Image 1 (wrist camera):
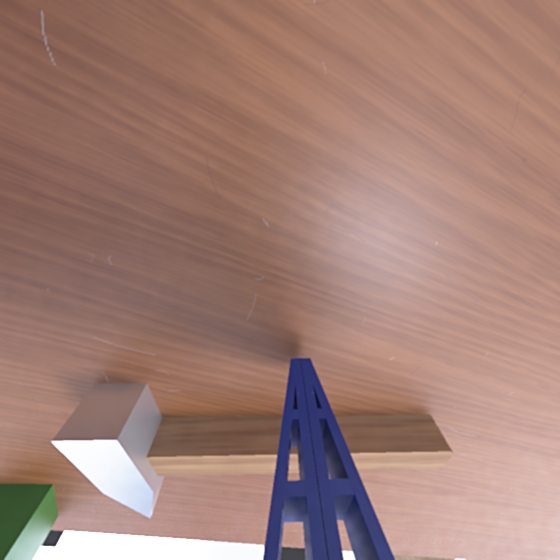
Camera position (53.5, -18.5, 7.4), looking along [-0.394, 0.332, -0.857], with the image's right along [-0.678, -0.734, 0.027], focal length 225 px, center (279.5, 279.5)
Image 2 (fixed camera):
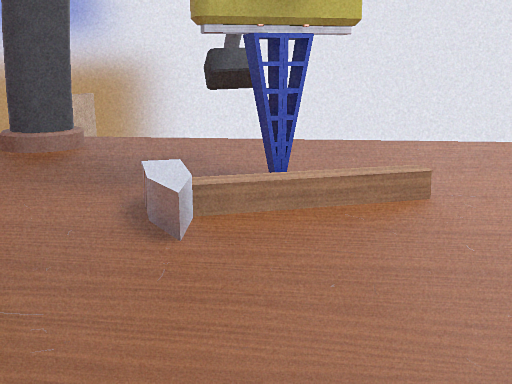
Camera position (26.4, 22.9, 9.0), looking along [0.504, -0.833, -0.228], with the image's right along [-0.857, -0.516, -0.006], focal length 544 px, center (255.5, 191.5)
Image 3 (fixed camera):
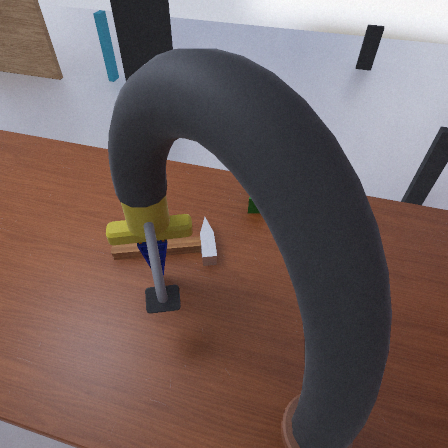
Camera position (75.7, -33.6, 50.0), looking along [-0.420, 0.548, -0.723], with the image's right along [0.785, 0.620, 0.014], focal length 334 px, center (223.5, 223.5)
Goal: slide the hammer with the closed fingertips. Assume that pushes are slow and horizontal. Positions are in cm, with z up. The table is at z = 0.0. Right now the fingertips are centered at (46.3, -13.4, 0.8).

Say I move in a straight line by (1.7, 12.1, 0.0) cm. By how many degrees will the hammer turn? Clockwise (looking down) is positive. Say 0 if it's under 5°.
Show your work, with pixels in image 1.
The push goes from (299, 370) to (128, 450).
In image 1, it goes mostly left.
The center of mass is at (149, 449). Projected to the push's height, it's at (153, 440).
The push's line passes through the center of mass.
Pushing left, through the center of mass, slides it with almost no turn.
Answer: 0

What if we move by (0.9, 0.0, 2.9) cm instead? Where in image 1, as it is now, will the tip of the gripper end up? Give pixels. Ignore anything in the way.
(291, 435)
